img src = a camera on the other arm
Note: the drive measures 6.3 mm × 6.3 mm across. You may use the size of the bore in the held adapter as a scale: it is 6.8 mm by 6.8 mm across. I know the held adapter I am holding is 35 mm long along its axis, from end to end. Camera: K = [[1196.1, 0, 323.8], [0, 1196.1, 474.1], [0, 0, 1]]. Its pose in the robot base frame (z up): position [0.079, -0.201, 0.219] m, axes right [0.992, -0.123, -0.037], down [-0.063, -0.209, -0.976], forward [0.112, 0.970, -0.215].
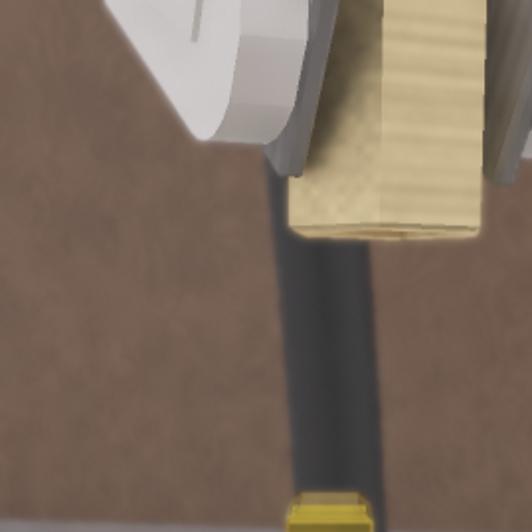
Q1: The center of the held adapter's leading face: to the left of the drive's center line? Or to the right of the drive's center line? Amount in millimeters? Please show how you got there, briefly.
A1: Leading end at (386,234), drive at (329,498)
Gap along the axis ≈ 19.2 mm
Pushed straight on, it lands at (383,496)
Its miss has a component of 53.7 px to the right
Scale that way ≈ 13.47 px/mm
Offset = 53.7 / 13.47 = 4.0 mm
Final answer: Right, 4.0 mm
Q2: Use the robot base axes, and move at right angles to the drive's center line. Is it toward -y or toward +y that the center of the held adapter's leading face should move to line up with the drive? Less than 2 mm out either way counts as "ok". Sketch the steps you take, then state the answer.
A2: Move to the right ≈ -4.0 mm, along [0.99, -0.15, -0.04]
Move further from the camera ≈ -0.9 mm, along [0.15, 0.99, -0.01]
y: -4.0 × -0.15 + -0.9 × 0.99 = -0.3 mm
Final answer: ok
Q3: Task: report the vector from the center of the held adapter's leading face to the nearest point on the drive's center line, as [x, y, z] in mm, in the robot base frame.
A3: [-4.1, -0.2, 0.2]
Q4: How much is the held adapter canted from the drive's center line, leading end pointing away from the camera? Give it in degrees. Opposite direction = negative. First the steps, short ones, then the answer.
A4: Leading end at (386,234)
10 mm back along its center line: (389,88)
If it were straight, that would be at (388,87)
The difference has a component of 1.1 px further from the camera
At about 1.61 px/mm, that's 1.1 / 1.61 = 0.7 mm
Its back end leans asin(0.7 / 10) = 4° that way, so its leading end points nearer to the camera
Final answer: -4
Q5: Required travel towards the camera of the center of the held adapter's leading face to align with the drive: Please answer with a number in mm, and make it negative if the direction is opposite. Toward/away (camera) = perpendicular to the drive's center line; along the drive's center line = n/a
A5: 0.9
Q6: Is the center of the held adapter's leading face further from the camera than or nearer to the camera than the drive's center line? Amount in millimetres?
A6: Further, 0.9 mm
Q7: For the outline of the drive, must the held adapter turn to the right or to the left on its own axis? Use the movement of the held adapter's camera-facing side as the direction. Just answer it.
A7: Left
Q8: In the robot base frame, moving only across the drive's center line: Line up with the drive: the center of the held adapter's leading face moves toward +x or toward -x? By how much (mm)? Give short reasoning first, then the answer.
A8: Move to the right ≈ -4.0 mm, along [0.99, -0.15, -0.04]
Move further from the camera ≈ -0.9 mm, along [0.15, 0.99, -0.01]
x: -4.0 × 0.99 + -0.9 × 0.15 = -4.1 mm
Final answer: -x, 4.1 mm
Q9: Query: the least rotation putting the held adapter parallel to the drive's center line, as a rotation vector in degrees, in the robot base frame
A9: [4, -1, 0]
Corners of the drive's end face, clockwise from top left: (295,490), (363,491), (365,507), (293,506)
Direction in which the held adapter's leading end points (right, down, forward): [-0.01, 0.99, 0.14]
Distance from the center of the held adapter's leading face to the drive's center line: 4.1 mm
